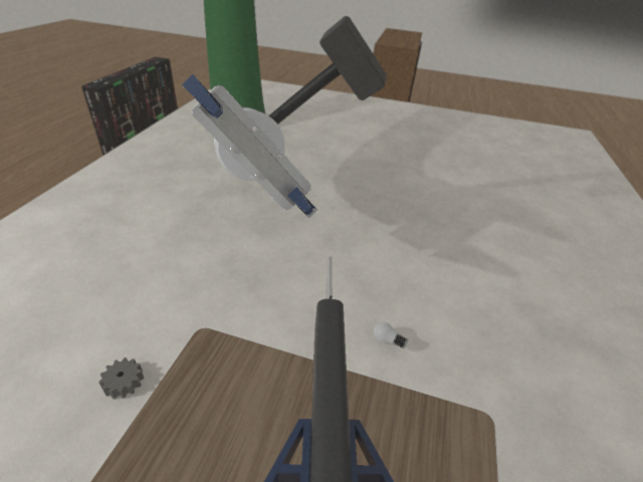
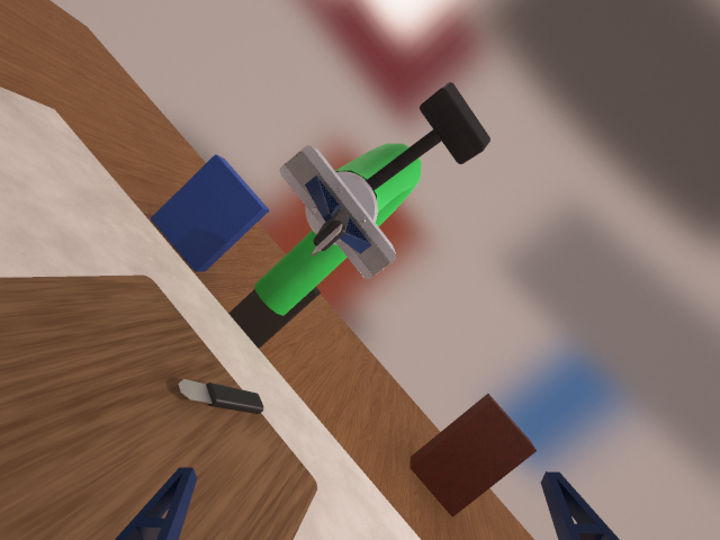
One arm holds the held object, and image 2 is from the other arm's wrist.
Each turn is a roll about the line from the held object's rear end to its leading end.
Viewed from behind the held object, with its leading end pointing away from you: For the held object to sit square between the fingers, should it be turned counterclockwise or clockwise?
counterclockwise

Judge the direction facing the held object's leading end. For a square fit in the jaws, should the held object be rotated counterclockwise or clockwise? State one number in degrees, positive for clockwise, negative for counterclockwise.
4
